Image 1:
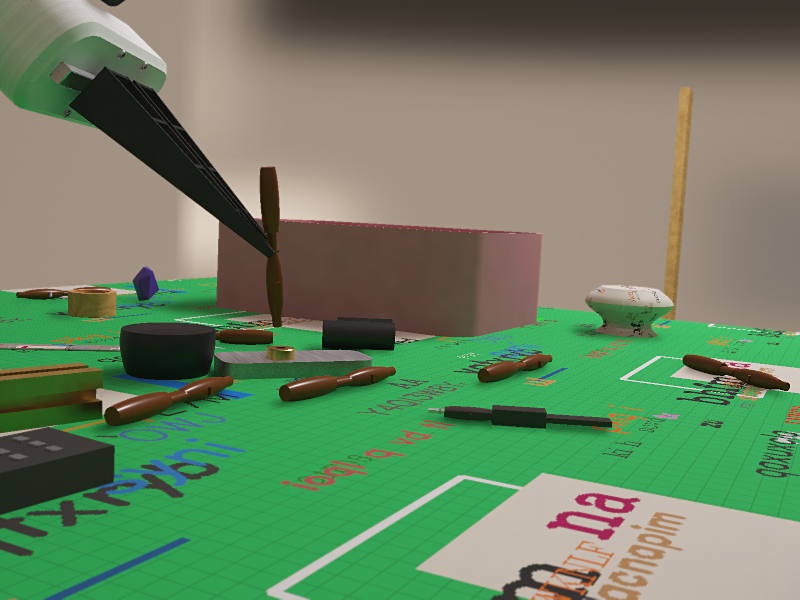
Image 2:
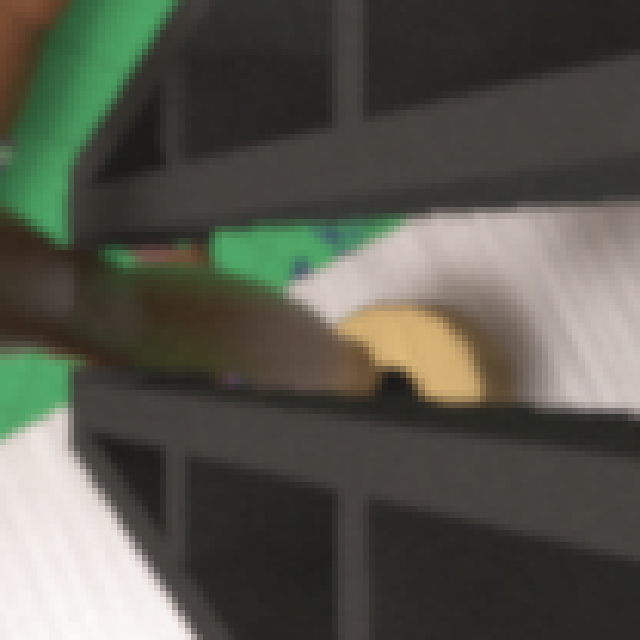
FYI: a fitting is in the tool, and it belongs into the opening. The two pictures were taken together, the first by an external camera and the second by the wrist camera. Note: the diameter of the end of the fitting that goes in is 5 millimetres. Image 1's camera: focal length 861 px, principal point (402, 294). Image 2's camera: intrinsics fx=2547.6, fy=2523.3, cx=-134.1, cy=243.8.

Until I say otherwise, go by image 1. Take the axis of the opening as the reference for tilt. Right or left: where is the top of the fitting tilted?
left
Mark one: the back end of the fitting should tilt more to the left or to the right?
right
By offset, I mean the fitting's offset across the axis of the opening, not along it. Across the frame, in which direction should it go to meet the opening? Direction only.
right
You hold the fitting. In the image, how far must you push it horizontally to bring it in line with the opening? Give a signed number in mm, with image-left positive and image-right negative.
-2 mm
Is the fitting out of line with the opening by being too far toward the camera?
Yes
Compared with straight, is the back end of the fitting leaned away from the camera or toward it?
Toward the camera
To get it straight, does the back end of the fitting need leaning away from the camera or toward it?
Away from the camera
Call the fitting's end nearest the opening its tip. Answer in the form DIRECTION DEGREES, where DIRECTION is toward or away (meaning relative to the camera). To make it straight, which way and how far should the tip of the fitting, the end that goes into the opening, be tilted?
toward 5.8
